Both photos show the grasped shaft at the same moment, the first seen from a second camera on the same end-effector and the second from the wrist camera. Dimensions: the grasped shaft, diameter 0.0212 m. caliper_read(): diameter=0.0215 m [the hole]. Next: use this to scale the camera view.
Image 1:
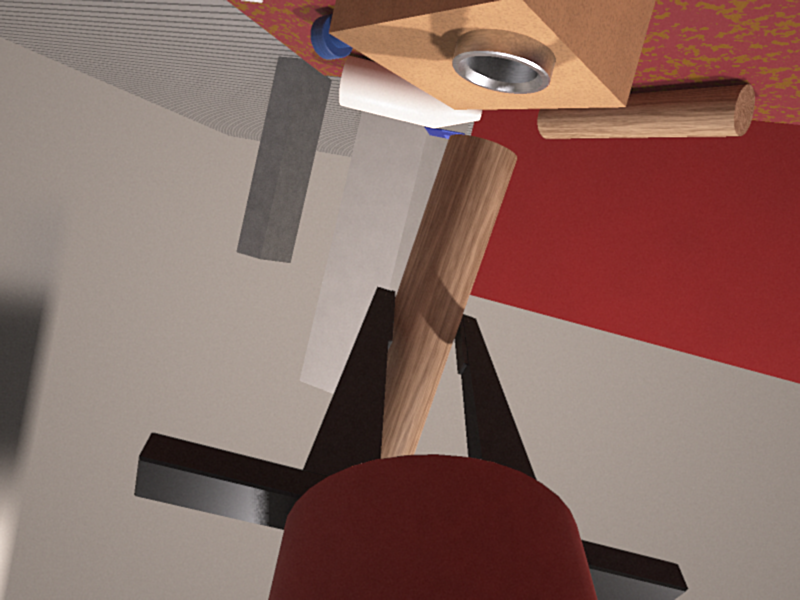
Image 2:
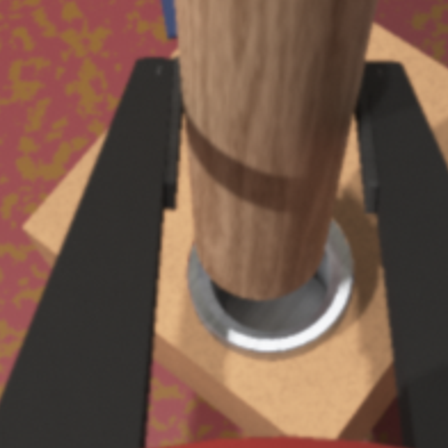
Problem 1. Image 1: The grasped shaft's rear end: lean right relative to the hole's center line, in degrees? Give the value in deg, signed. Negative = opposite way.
-5
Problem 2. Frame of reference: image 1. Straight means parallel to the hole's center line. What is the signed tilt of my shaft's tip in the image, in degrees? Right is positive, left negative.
5°
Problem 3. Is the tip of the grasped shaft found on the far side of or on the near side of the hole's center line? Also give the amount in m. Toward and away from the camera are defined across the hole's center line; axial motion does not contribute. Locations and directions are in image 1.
near side, 0.001 m
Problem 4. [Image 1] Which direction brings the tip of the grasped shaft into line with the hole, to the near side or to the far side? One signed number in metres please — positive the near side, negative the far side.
-0.001
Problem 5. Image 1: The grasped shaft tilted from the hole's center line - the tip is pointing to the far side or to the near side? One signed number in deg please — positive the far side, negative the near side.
1
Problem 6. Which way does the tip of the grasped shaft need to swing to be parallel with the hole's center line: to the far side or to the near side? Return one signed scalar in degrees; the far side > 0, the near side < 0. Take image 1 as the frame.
-1
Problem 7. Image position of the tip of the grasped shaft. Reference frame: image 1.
(482, 148)
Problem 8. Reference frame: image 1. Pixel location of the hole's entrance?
(499, 75)
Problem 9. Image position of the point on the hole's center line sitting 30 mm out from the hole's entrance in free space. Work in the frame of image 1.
(474, 175)
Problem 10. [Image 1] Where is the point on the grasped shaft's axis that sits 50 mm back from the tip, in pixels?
(428, 306)
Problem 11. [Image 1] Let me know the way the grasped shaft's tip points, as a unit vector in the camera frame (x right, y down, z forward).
[0.32, -0.94, -0.08]
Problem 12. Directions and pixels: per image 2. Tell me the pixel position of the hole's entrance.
(269, 269)
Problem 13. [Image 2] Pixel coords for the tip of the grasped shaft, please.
(260, 235)
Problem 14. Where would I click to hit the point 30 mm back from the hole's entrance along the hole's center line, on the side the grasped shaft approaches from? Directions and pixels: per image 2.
(258, 212)
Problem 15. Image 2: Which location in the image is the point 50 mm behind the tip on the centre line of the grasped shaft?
(268, 109)
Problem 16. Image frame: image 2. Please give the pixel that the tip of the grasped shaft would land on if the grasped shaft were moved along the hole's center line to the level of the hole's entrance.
(268, 275)
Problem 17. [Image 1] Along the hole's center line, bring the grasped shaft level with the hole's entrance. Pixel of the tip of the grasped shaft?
(501, 74)
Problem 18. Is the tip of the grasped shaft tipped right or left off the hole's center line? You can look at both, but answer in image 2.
left
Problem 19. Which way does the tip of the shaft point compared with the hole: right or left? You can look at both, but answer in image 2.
Left
